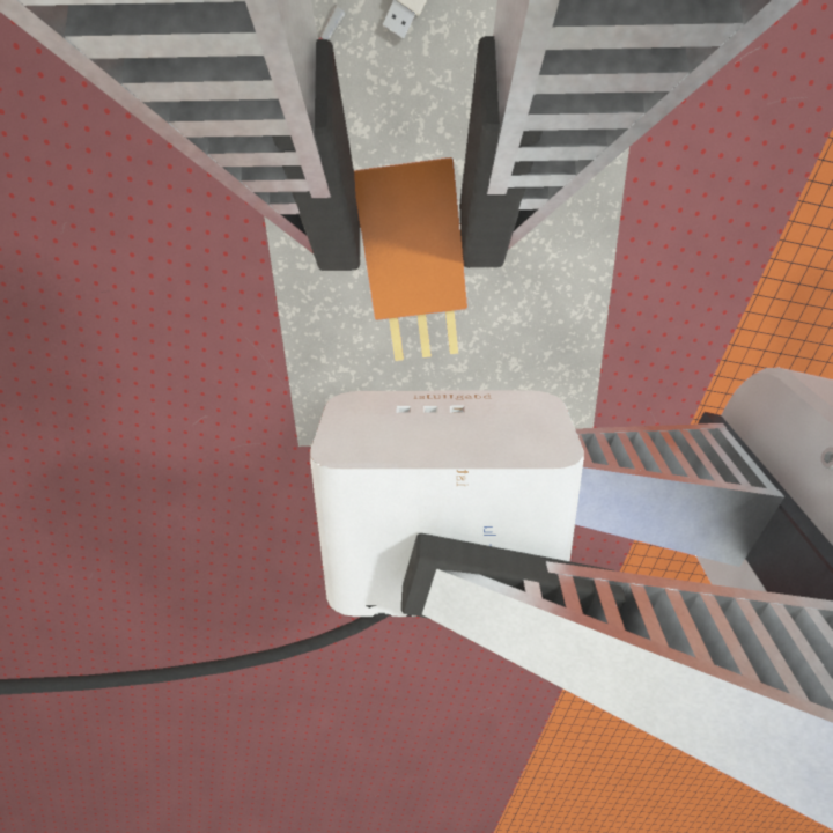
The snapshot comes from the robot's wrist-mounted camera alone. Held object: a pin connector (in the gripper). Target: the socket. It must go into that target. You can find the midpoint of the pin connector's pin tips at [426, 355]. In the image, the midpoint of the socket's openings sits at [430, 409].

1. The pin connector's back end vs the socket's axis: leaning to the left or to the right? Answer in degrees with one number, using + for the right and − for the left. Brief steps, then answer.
Leading end at [426, 355]
30 mm back along its center line: [405, 183]
If it were straight, that would be at [425, 183]
The difference has a component of 20.2 px to the left
At about 6.14 px/mm, that's 20.2 / 6.14 = 3.3 mm
Its back end leans asin(3.3 / 30) = 6° that way, so its leading end points to the right
Answer: -6
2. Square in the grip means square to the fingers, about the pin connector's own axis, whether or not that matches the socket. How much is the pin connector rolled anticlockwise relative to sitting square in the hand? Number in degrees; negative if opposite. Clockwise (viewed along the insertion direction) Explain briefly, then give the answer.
Across its leading end, its midline runs from [395, 359] to [458, 352]
Square in the fingers, that would run from [395, 359] to [458, 352]
So it's rolled about 0°
Answer: 0
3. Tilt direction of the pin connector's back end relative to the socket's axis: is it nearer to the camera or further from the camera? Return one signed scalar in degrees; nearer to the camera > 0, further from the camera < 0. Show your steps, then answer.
If it were straight, the pin connector would be seen about 67° from end-on
It's seen about 72° from end-on
Its back end leans 72 - 67 = 5° further from the camera, so its leading end points nearer to the camera
Answer: -5
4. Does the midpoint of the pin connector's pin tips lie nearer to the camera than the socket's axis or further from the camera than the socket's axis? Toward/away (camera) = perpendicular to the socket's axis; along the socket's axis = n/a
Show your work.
Leading end at [426, 355], socket at [430, 409]
Gap along the axis ≈ 9.9 mm
Pushed straight in, it lands at [427, 403]
Its miss has a component of 5.5 px further from the camera
Scale that way ≈ 2.45 px/mm
Offset = 5.5 / 2.45 = 2.2 mm
Answer: Further
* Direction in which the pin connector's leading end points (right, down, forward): [0.13, 0.91, 0.40]
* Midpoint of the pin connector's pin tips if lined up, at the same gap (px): [430, 360]
